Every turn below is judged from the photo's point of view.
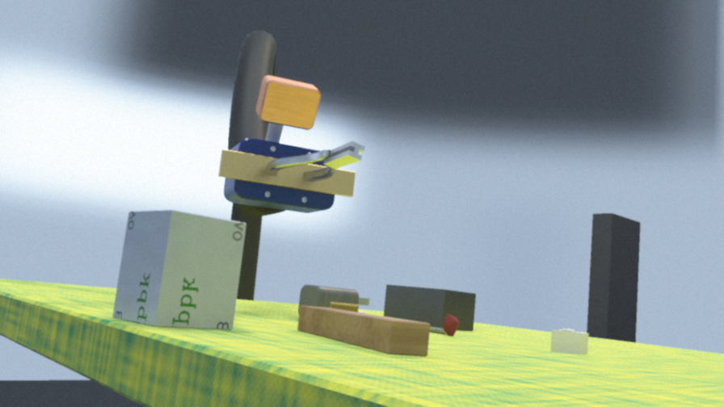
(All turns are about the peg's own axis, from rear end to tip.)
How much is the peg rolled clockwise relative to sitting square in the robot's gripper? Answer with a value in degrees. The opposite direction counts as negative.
13
